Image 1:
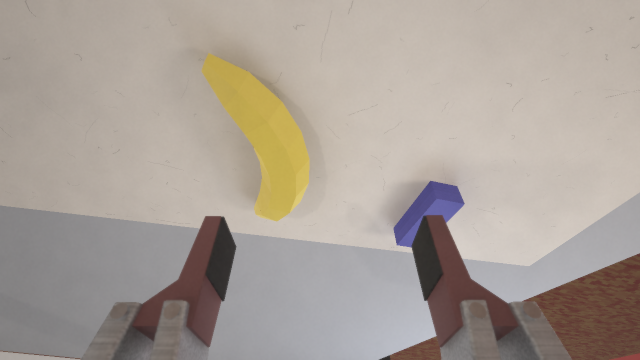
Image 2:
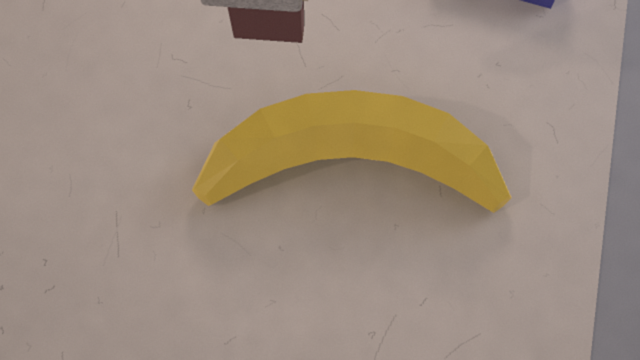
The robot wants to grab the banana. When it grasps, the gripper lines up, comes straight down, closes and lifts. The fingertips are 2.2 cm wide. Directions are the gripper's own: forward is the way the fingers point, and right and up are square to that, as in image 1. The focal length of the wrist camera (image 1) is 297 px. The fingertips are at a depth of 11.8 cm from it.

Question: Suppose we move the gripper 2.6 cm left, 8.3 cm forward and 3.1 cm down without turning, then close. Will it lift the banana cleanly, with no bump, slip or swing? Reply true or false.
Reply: true

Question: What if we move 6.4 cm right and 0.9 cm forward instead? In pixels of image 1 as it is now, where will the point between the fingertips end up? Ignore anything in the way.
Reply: [477, 213]

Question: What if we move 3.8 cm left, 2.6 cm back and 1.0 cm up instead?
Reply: [202, 284]

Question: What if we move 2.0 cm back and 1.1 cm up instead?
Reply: [322, 264]

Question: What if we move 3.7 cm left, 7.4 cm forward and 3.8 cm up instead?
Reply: [245, 57]
